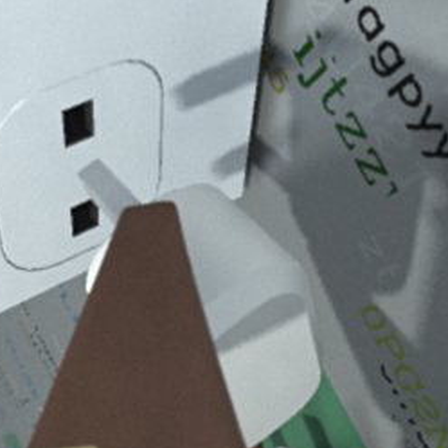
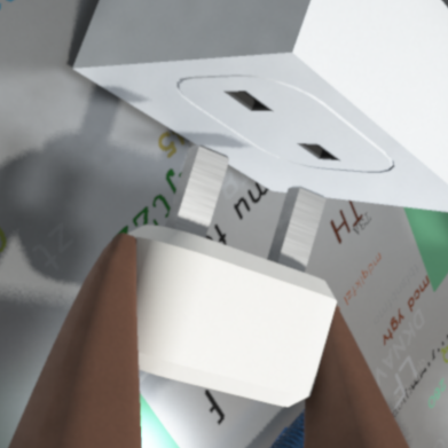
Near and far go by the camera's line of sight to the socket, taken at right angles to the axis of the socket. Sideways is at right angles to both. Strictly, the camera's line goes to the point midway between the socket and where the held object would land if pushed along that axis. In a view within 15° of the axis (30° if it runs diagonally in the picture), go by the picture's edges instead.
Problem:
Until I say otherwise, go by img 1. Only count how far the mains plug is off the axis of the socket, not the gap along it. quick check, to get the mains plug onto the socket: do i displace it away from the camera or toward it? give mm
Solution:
toward the camera, 2 mm

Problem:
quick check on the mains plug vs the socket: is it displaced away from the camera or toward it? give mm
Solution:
away from the camera, 2 mm

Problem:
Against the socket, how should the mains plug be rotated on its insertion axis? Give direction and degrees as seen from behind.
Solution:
Clockwise 16°

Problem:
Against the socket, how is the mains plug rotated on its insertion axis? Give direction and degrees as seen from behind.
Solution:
Anticlockwise 16°

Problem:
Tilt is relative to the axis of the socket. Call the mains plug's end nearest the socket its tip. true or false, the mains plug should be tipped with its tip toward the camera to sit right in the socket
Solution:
true

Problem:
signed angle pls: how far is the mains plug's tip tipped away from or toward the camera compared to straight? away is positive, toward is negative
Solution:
+3°
